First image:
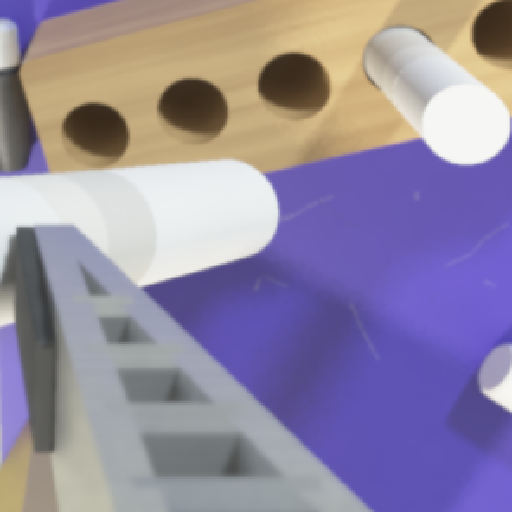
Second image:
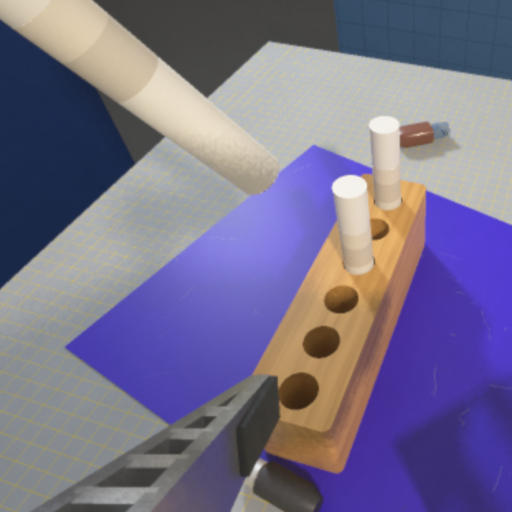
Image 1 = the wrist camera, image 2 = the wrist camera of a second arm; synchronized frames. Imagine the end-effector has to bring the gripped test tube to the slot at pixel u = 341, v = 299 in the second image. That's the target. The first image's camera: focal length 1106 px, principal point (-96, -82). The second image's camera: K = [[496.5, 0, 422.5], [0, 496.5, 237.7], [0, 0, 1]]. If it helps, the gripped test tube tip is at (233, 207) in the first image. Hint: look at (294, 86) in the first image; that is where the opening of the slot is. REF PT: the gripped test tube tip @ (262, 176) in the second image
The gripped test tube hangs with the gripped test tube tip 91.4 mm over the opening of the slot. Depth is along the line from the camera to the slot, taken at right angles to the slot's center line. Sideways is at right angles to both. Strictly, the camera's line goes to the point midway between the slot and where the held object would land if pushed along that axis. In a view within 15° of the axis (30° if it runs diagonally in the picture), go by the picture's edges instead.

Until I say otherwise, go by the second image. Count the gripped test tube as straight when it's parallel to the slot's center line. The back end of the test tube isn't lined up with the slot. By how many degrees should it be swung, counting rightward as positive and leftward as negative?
+28°
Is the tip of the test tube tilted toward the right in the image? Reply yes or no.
yes
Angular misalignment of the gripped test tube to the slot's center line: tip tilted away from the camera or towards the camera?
away
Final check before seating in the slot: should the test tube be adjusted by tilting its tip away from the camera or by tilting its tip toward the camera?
It should be adjusted by tilting its tip 6° toward the camera.
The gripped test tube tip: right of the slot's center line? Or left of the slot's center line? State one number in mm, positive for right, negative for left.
-19
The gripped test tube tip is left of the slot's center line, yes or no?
yes
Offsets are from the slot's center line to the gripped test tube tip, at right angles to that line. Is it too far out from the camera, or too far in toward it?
Too far in toward the camera, 12 mm.
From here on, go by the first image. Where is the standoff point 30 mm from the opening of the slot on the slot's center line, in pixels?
(314, 122)
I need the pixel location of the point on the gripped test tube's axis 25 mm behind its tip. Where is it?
(170, 218)
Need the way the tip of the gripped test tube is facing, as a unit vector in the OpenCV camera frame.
[0.59, 0.14, 0.79]
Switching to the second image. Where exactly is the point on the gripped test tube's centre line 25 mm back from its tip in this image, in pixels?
(202, 130)
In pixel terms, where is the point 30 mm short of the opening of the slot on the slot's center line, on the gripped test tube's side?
(334, 259)
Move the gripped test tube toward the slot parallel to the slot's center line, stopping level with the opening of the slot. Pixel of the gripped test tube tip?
(306, 329)
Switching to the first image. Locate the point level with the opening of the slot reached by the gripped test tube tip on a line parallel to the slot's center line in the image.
(198, 70)
